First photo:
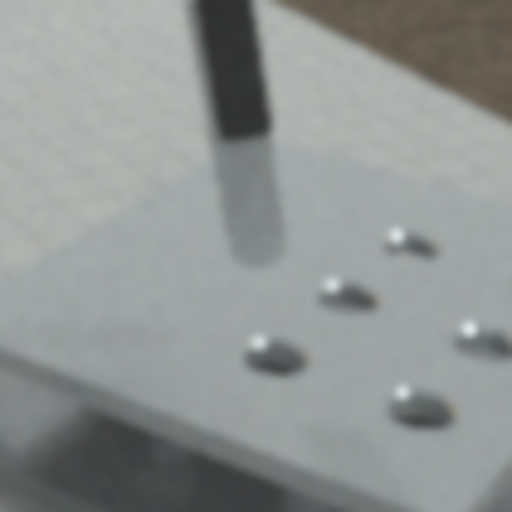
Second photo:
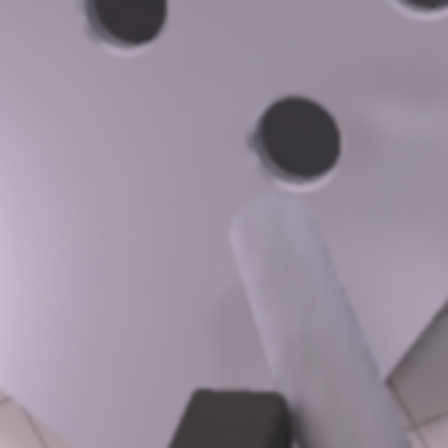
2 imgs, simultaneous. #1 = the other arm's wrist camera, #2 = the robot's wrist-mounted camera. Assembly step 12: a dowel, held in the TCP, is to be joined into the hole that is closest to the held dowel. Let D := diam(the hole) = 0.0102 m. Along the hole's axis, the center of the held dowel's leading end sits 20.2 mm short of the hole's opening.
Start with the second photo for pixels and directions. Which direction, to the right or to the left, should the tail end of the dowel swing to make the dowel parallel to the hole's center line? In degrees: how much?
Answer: 22 degrees left
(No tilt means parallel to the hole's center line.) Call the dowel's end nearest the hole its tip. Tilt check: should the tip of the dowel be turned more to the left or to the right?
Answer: right
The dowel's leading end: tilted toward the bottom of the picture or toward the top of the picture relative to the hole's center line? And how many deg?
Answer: 12 degrees up
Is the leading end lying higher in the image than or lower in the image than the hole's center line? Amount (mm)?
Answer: 4.4 mm lower
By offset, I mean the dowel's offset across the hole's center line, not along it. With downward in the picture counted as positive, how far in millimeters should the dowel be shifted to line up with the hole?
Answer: -4.4 mm
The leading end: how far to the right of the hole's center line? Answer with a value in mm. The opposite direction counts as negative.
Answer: 2.0
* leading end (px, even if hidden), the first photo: [258, 248]
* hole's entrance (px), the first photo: [275, 356]
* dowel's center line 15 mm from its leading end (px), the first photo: [247, 182]
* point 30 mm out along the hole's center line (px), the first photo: [289, 185]
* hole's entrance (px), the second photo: [296, 142]
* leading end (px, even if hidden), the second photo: [272, 229]
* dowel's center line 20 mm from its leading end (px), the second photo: [309, 331]
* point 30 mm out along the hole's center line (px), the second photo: [227, 212]
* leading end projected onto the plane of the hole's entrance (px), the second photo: [314, 180]
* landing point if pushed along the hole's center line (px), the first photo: [249, 363]
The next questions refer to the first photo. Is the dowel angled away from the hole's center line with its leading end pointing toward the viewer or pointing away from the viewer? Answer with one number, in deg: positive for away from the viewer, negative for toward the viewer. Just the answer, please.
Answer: 24
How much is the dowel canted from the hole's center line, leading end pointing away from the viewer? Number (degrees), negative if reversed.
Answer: 24
